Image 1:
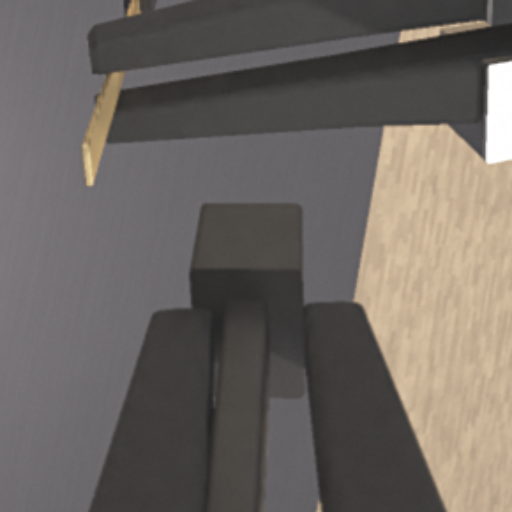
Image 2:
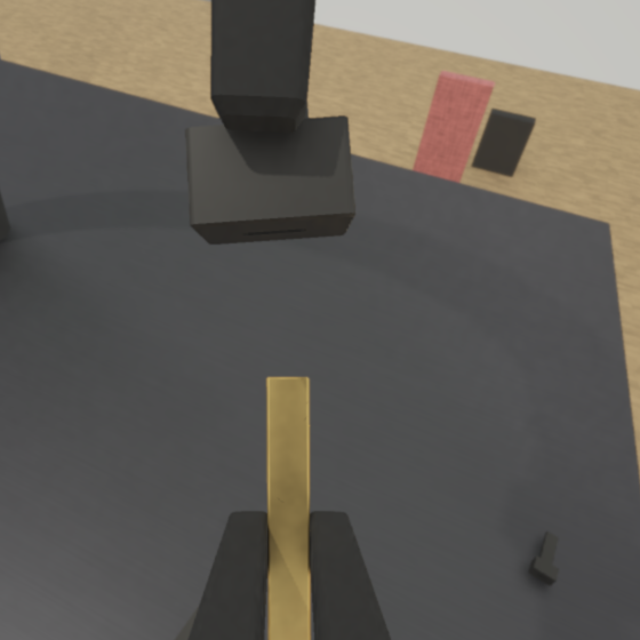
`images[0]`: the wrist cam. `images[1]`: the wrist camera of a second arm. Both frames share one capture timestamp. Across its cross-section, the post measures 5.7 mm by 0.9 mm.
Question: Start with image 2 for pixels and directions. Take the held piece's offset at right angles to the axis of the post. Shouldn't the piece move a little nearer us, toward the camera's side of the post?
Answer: No
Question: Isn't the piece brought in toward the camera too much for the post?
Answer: Yes
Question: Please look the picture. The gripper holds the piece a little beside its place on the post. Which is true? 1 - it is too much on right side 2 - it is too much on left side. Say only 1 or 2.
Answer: 2
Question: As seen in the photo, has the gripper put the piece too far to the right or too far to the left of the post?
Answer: It has put it too far to the left.
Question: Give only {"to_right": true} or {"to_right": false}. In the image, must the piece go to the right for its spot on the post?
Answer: {"to_right": true}
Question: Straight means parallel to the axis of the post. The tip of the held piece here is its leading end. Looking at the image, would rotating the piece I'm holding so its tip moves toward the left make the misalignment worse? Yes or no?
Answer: No
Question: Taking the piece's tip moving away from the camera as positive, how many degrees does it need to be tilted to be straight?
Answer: 5°
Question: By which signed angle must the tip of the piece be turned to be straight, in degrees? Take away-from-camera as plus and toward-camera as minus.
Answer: +5°
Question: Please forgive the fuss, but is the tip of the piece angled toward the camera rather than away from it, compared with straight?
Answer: Yes
